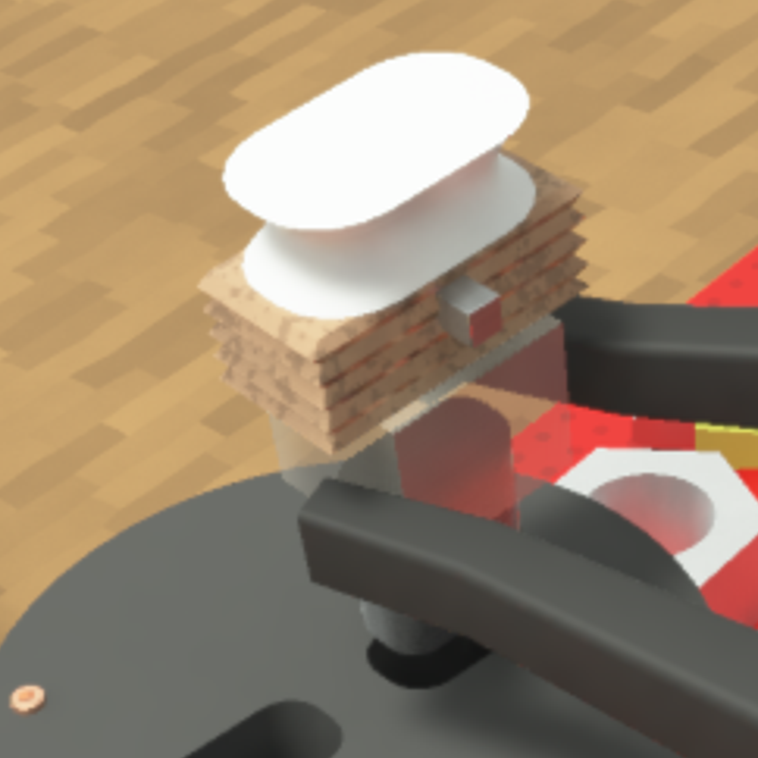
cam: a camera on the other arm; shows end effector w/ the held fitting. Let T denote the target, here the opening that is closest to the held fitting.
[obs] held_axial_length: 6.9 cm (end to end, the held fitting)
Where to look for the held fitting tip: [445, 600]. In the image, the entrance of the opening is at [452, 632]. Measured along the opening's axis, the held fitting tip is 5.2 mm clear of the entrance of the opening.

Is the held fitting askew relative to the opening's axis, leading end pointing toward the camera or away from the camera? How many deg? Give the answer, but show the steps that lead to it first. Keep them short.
Leading end at [445, 600]
50 mm back along its center line: [398, 285]
If it were straight, that would be at [407, 267]
The difference has a component of 15.8 px toward the camera
At about 4.59 px/mm, that's 15.8 / 4.59 = 3.4 mm
Its tail end leans asin(3.4 / 50) = 4° that way, so its leading end points away from the camera
So: away, 4°
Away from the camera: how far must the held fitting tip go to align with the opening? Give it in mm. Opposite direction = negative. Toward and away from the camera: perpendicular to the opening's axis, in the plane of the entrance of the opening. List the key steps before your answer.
Leading end at [445, 600], opening at [452, 632]
Gap along the axis ≈ 5.2 mm
Pushed straight in, it lands at [449, 630]
Its miss has a component of 2.5 px away from the camera
Scale that way ≈ 4.75 px/mm
Offset = 2.5 / 4.75 = 0.5 mm
So: -0.5
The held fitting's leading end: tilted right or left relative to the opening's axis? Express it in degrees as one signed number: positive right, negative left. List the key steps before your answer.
Leading end at [445, 600]
50 mm back along its center line: [398, 285]
If it were straight, that would be at [407, 267]
The difference has a component of 10.7 px left
At about 8.58 px/mm, that's 10.7 / 8.58 = 1.2 mm
Its tail end leans asin(1.2 / 50) = 1° that way, so its leading end points right
So: 1
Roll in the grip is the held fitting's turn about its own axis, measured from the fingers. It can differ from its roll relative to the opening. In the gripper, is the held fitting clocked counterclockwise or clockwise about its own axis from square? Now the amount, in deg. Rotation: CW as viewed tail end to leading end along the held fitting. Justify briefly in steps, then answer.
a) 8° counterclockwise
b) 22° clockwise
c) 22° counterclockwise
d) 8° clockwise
Across its leading end, its midline runs from [384, 643] to [505, 558]
Square in the fingers, that would run from [408, 655] to [481, 547]
So it's rolled about 22° clockwise
So: b
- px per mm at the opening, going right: 7.3
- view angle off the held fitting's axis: 47°
